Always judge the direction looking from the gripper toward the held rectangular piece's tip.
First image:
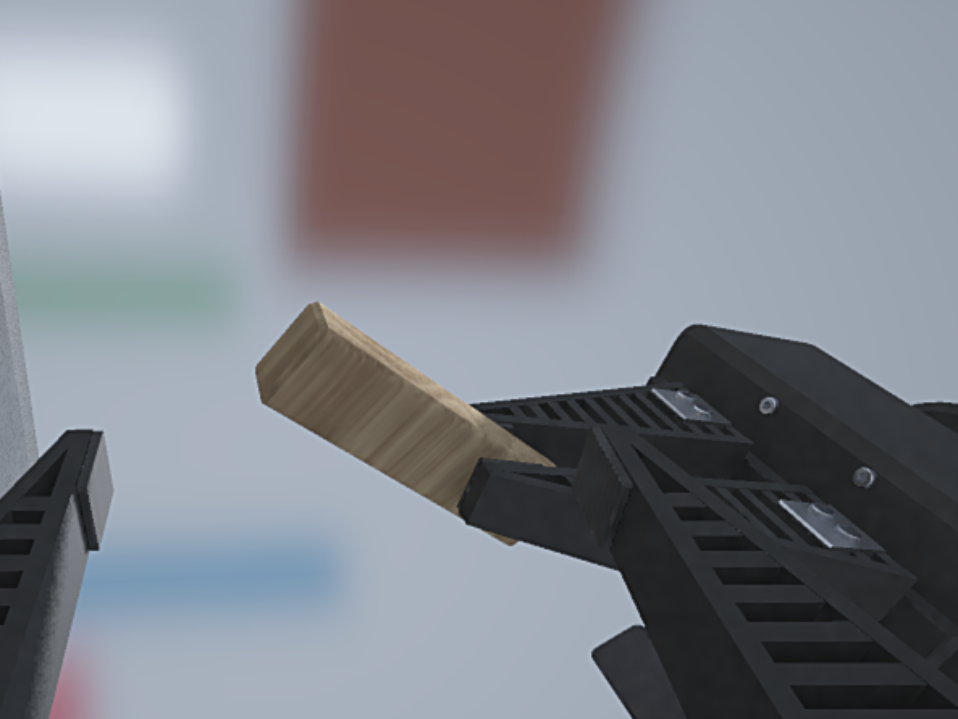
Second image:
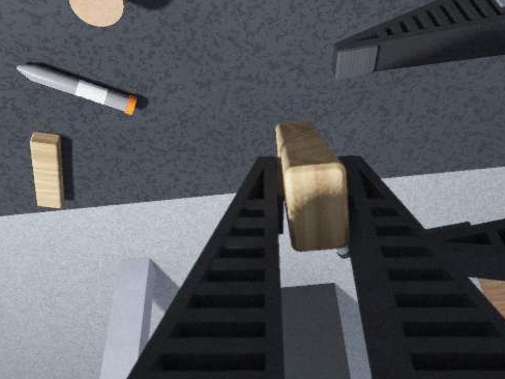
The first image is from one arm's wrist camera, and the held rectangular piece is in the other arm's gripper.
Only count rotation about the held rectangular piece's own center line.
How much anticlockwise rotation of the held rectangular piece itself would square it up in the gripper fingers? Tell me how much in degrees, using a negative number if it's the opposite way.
-5
